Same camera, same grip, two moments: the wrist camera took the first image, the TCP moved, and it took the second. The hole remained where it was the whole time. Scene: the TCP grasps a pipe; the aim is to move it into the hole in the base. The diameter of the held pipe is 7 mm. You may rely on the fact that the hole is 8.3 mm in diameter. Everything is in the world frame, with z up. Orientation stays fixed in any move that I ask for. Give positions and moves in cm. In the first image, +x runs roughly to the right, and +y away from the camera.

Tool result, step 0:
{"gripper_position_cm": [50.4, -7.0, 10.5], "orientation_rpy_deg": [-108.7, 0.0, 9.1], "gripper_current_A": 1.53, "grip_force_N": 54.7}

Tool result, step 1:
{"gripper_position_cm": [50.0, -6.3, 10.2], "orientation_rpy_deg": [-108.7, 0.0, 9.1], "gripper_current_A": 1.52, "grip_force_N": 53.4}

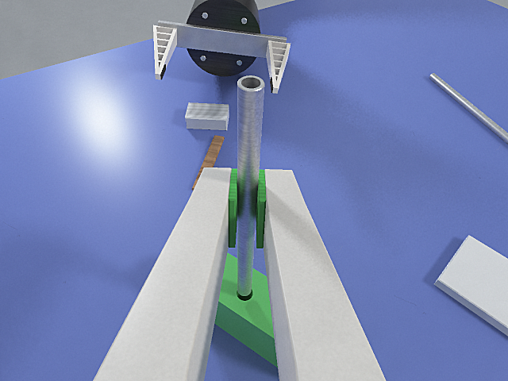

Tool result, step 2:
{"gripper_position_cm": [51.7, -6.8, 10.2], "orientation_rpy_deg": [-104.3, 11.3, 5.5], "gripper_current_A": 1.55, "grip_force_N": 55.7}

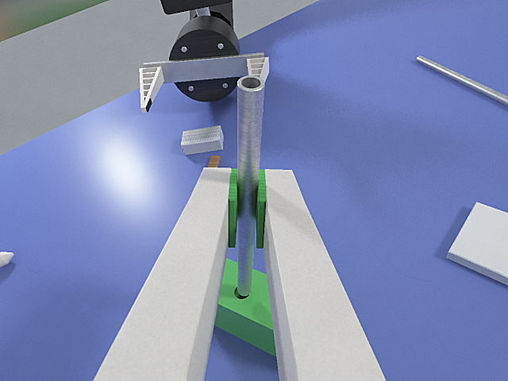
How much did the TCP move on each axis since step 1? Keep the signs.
[1.7, -0.5, 0.0]

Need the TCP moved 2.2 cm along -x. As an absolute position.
[49.5, -6.8, 10.2]
